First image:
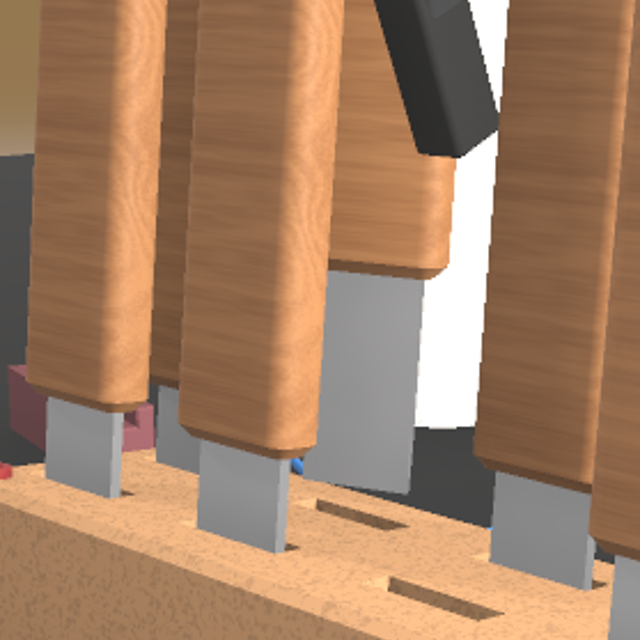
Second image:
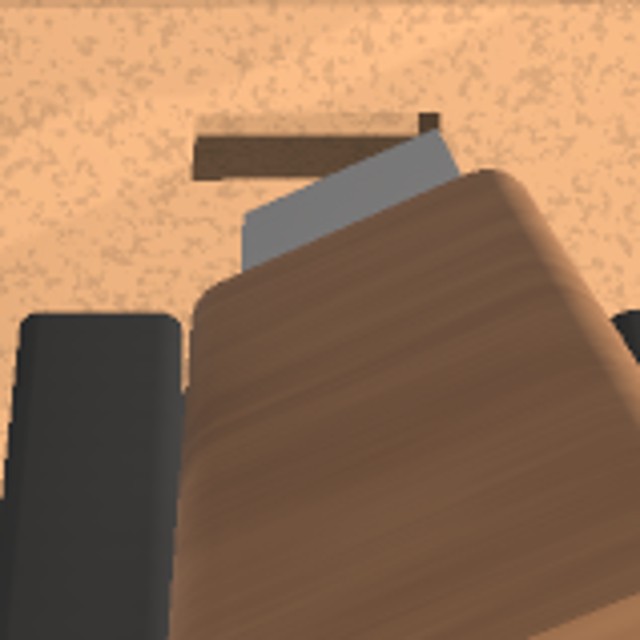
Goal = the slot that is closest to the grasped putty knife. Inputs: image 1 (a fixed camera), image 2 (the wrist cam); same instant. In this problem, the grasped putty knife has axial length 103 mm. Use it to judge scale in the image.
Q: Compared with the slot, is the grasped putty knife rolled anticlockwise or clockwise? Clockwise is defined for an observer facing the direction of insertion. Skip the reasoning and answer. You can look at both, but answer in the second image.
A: anticlockwise
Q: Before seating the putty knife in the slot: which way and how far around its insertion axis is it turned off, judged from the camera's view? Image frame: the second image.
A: counterclockwise 24°
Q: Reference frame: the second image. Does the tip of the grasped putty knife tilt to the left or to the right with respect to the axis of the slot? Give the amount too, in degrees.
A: 0°
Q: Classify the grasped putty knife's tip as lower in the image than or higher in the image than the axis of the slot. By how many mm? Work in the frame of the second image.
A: lower, 1 mm
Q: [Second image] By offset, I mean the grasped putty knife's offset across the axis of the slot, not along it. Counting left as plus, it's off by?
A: -2 mm
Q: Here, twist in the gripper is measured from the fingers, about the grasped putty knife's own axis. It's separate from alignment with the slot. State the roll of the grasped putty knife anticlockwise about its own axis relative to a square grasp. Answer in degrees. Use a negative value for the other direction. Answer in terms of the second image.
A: 24
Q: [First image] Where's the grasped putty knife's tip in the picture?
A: (355, 486)
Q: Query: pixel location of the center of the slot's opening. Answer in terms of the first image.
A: (350, 514)
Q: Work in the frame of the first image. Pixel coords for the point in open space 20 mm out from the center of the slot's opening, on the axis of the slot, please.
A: (358, 389)
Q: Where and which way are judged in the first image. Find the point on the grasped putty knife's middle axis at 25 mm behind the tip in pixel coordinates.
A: (365, 327)
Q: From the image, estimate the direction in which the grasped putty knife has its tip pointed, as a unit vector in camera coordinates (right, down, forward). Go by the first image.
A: [-0.07, 0.99, 0.15]
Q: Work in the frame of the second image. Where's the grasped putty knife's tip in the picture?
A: (342, 176)
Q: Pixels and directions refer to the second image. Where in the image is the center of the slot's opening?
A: (315, 146)
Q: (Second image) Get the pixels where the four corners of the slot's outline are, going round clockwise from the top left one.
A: (189, 114), (441, 113), (439, 179), (190, 180)
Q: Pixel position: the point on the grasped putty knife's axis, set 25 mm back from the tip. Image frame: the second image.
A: (360, 250)
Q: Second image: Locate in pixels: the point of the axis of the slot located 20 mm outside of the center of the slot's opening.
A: (325, 198)
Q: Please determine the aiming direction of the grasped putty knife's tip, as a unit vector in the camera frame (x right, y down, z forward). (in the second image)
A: [0.02, -0.21, 0.98]
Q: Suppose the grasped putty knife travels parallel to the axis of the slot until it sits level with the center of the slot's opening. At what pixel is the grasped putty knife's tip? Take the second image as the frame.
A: (339, 163)
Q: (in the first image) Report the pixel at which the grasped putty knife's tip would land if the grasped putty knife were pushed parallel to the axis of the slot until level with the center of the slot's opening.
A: (353, 518)
